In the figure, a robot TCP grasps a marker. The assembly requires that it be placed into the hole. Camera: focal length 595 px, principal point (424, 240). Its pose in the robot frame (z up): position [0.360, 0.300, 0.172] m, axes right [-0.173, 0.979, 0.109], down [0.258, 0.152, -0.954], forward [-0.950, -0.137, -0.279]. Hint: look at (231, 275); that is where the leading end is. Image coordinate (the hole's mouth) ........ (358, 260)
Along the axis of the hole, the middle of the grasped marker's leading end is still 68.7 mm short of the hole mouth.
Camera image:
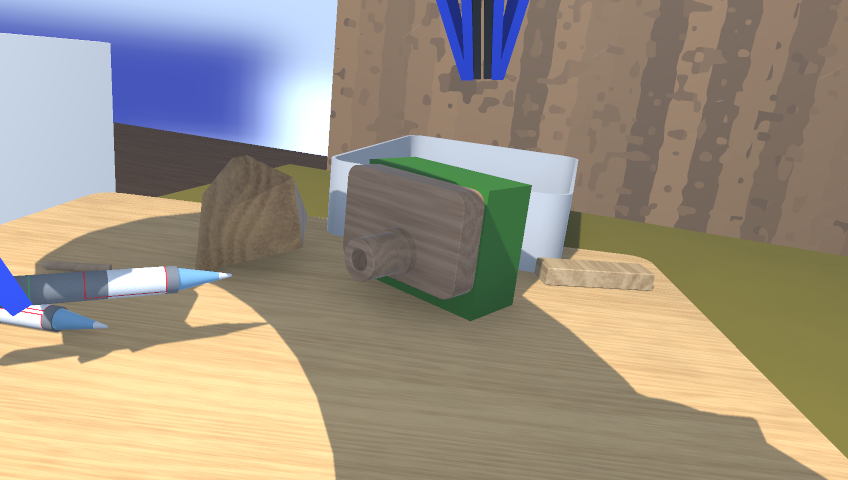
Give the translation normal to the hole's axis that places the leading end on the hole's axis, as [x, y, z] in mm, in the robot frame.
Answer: [2.7, 4.3, -3.6]
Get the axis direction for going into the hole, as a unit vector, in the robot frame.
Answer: [-0.85, 0.53, 0.00]
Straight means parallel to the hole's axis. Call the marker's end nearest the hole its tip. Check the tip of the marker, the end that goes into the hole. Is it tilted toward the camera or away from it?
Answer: Toward the camera
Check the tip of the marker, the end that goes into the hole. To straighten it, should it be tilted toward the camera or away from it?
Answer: Away from it
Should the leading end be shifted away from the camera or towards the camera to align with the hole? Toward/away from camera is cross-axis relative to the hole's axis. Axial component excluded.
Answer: Towards
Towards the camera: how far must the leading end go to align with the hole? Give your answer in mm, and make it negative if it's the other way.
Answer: 3.1
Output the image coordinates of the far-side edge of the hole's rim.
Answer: (351, 261)
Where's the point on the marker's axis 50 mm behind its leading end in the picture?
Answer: (98, 285)
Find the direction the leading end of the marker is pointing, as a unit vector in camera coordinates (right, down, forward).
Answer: [0.84, -0.04, 0.54]
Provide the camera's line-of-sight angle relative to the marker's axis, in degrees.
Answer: 75.2°
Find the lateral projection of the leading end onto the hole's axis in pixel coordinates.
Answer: (237, 286)
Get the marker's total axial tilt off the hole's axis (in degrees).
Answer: 15.9°
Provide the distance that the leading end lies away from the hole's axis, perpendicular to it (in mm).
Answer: 6.2 mm
